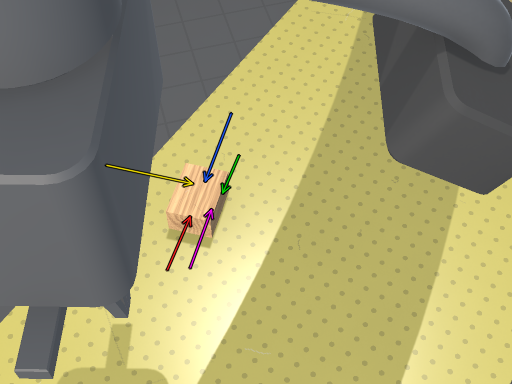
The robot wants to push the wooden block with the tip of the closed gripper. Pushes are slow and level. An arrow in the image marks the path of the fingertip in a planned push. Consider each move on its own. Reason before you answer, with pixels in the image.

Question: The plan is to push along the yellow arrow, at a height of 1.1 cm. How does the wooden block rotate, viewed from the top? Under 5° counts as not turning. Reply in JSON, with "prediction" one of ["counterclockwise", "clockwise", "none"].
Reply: Center of mass: (198, 200)
Path: (106, 165) to (192, 183)
Looking along the push, its line passes 0.7 cm left of the center of mass.
Pushing on the left turns it clockwise.
Answer: {"prediction": "clockwise"}

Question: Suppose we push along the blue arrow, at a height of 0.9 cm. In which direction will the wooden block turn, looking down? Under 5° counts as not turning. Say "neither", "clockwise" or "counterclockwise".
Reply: Center of mass: (198, 200)
Path: (231, 113) to (205, 180)
The line of the push goes through the center of mass.
That leaves almost no lever to turn it.
Answer: neither

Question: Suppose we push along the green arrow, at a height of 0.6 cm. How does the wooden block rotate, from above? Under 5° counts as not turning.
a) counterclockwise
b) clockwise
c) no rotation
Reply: Center of mass: (198, 200)
Path: (238, 155) to (222, 192)
Looking along the push, its line passes 1.0 cm left of the center of mass.
Pushing on the left turns it clockwise.
Answer: b
